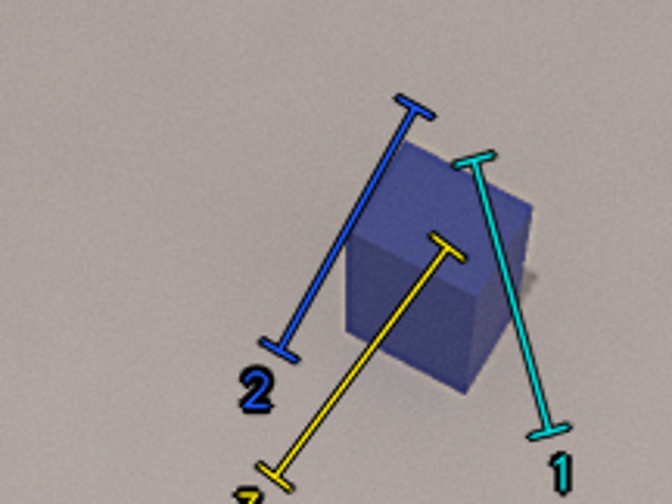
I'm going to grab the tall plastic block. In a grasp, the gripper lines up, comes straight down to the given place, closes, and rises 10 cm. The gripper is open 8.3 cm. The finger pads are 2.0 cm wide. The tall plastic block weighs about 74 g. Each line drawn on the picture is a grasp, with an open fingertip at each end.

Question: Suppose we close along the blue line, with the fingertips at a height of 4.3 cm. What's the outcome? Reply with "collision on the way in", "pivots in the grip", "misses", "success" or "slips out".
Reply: success
